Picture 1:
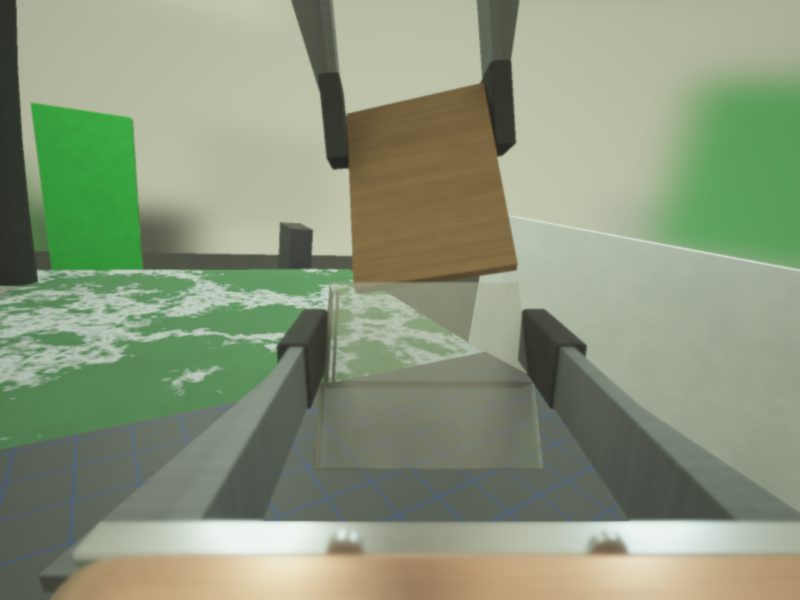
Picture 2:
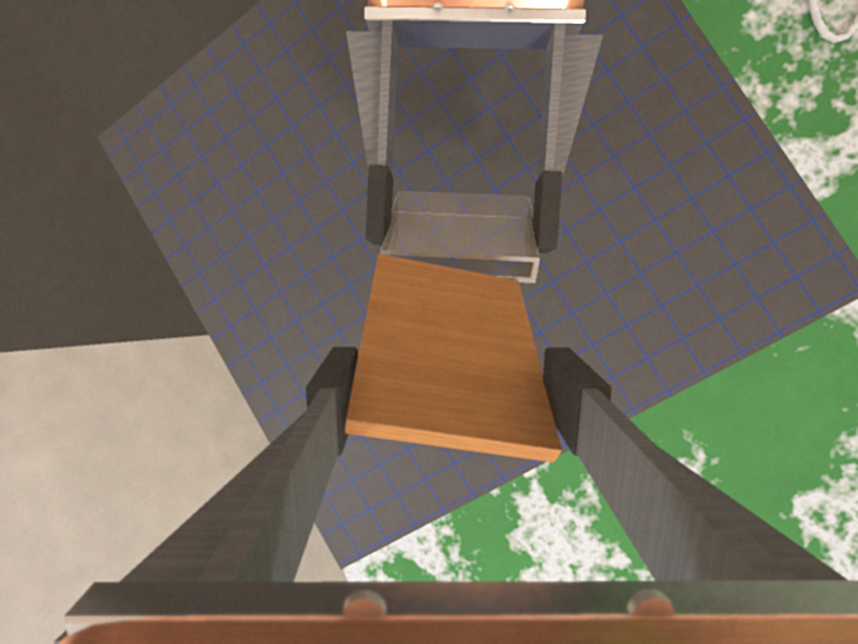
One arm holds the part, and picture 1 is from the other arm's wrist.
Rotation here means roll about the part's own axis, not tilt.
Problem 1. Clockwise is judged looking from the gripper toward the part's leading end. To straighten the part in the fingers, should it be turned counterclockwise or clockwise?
Counterclockwise
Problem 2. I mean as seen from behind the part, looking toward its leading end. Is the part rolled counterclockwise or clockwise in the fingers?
Clockwise
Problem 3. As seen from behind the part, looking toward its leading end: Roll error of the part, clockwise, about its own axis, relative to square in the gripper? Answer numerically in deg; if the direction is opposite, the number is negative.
11.6
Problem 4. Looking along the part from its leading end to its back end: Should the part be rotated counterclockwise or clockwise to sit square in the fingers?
Clockwise
